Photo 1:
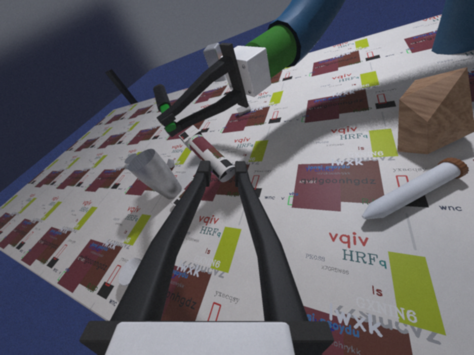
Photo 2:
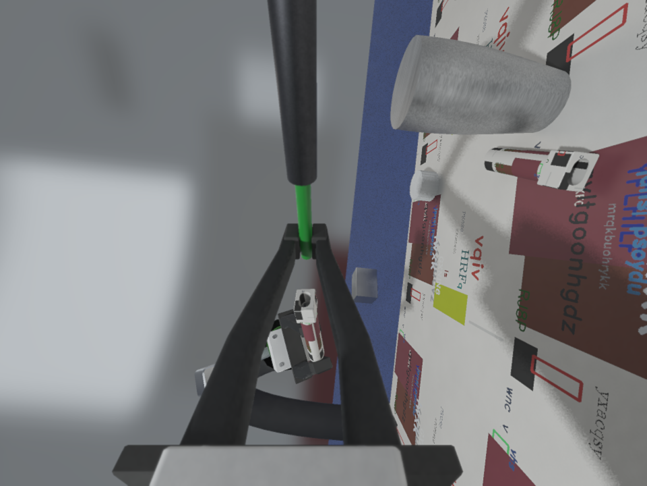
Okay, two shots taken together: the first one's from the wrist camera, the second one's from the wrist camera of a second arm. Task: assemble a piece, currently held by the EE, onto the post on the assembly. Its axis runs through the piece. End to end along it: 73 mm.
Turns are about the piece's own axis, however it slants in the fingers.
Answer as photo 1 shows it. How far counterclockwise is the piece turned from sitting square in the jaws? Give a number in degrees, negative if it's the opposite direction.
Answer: 20

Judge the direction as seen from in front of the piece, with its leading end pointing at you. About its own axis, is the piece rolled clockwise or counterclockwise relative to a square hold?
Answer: Clockwise

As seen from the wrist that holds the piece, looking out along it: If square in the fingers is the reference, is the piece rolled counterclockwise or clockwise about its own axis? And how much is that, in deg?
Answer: 20° counterclockwise

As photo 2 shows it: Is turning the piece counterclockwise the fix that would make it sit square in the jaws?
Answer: Yes
